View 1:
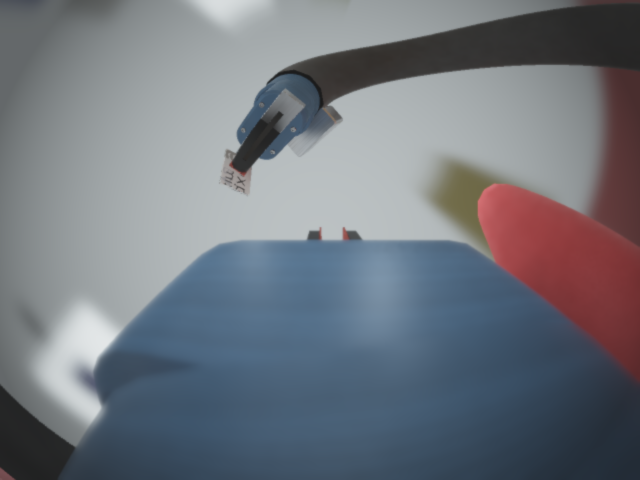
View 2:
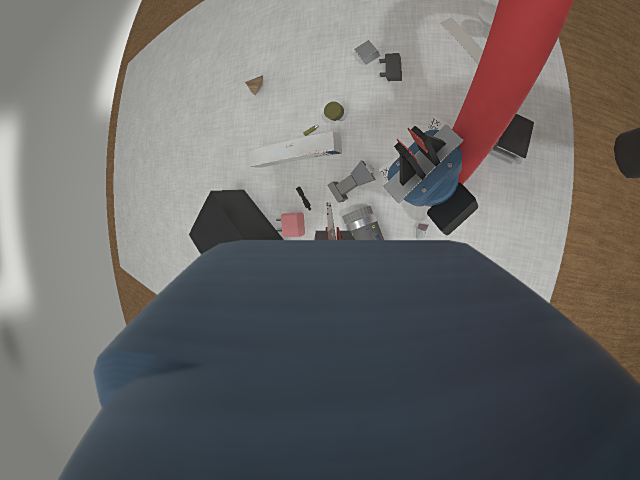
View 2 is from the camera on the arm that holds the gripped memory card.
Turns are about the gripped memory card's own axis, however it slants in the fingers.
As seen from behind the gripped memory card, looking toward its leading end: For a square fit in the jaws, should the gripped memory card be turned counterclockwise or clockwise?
clockwise

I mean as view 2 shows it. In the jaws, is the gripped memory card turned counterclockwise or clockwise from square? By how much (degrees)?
counterclockwise, 9°

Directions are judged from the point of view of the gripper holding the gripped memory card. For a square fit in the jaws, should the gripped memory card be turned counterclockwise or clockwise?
clockwise

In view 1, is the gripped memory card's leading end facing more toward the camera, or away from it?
toward
